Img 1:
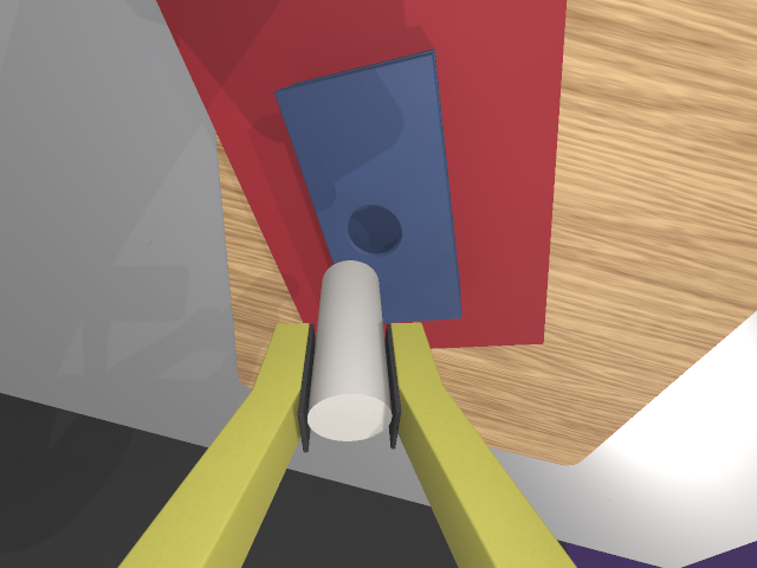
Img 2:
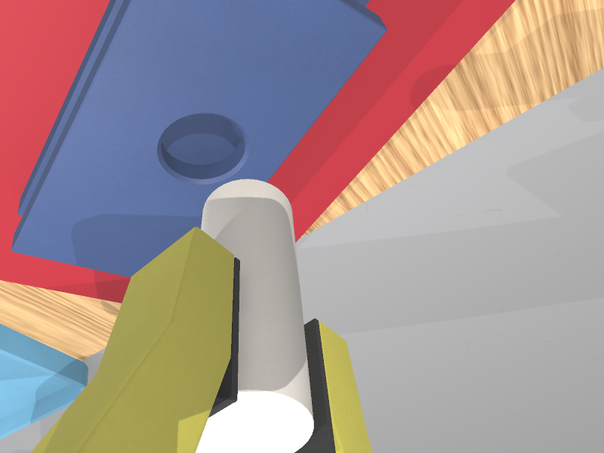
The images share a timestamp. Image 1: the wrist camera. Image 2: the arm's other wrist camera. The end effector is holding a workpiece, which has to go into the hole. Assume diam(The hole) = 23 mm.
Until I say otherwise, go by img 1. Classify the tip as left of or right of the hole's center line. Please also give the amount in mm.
1.3 mm left

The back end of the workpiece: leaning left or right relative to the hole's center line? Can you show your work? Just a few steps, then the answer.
Tip at [350, 284]
50 mm back along its center line: [350, 396]
If it were straight, that would be at [309, 393]
The difference has a component of 39.0 px right
At about 3.73 px/mm, that's 39.0 / 3.73 = 10.5 mm
Its back end leans asin(10.5 / 50) = 12° that way, so its tip points left
Answer: Right

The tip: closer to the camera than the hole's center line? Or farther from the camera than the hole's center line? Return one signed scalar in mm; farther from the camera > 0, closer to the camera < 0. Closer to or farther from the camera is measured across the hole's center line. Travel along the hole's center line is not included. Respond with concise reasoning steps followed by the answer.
Img 1: tip at [350, 284], hole at [373, 232]
Img 2: tip at [247, 216], hole at [204, 150]
Let g be the gap along the axis, d the offset away from img 1's camera, and s the offset to the right in img 1
s ≈ -1.3 mm
In img 1 it looks 21.3 mm out along the axis: 0.5 g + 0.87 d + 0.01 s = 21.3
In img 2 it looks 16.7 mm out along the axis: 0.64 g - 0.32 d - 0.7 s = 16.7
Solving: g = 28.7 mm, d = 8.0 mm
Answer: 8.0
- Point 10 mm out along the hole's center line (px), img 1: [369, 243]
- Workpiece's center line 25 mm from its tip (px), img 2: [247, 290]
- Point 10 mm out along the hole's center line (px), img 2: [207, 175]
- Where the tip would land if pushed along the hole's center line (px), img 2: [232, 141]
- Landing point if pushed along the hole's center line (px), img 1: [364, 246]

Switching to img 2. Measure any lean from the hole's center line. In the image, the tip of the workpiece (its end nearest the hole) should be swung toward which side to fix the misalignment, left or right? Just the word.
left

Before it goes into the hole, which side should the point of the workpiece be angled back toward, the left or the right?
It should be angled back toward the left.
